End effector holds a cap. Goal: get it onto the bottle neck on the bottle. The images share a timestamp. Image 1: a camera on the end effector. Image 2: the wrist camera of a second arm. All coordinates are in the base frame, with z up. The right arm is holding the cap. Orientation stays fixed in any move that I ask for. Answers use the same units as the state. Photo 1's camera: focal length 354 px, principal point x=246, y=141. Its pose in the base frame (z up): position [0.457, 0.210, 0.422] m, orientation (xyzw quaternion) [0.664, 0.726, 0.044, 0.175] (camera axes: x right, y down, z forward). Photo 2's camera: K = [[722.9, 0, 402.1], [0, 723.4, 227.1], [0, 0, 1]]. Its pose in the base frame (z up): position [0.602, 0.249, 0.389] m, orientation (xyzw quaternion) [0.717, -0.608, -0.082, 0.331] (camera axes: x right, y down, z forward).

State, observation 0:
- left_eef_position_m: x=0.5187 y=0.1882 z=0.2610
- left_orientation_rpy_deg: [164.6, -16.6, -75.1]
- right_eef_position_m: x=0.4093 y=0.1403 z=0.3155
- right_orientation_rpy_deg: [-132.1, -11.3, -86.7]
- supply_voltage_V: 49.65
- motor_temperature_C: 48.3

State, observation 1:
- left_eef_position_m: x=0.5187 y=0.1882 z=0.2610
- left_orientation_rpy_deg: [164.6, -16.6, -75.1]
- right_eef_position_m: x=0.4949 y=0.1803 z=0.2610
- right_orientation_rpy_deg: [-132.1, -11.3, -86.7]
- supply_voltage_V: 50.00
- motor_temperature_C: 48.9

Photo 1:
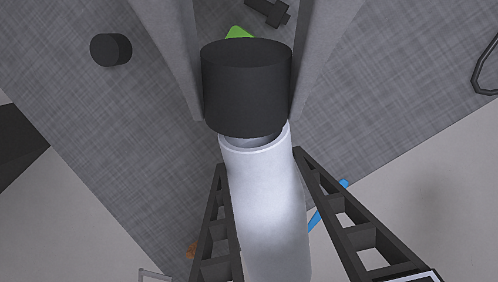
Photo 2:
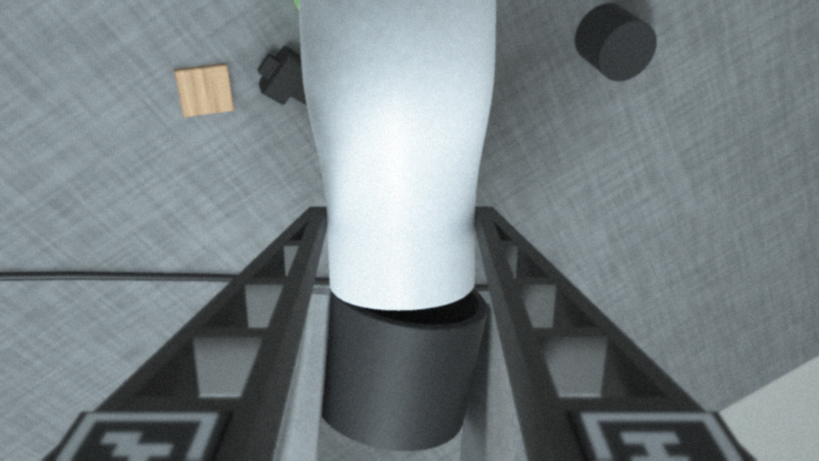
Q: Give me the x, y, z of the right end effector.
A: x=0.4949 y=0.1803 z=0.2610

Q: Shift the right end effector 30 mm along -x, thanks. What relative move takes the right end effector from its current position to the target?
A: x=-0.0300 y=0.0000 z=0.0000
